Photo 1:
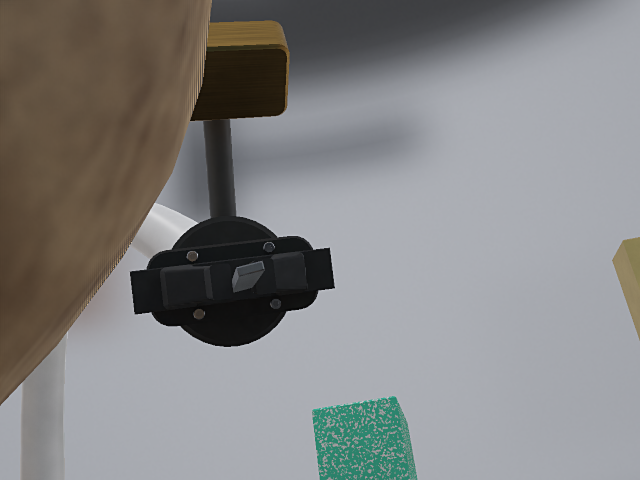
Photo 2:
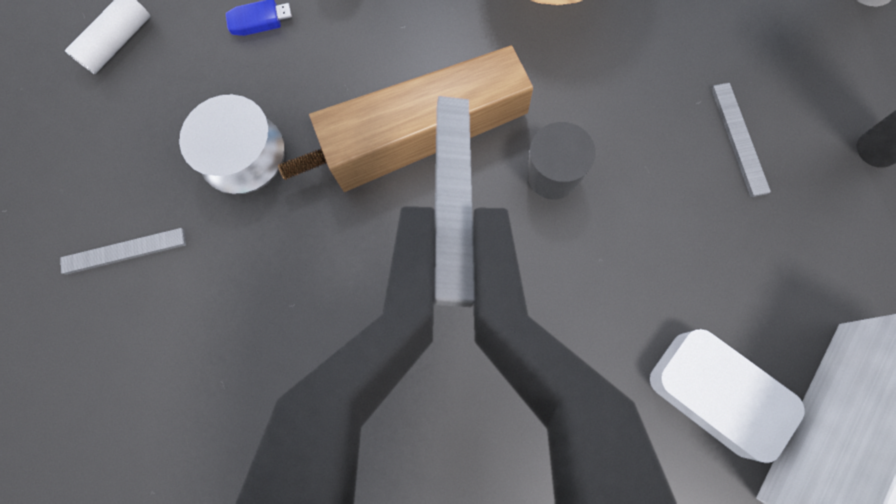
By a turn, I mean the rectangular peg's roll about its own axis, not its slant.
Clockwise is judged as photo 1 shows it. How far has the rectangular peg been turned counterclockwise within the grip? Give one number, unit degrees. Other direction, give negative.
8
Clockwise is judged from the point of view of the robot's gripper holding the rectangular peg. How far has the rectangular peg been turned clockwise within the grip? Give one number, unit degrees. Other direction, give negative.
8
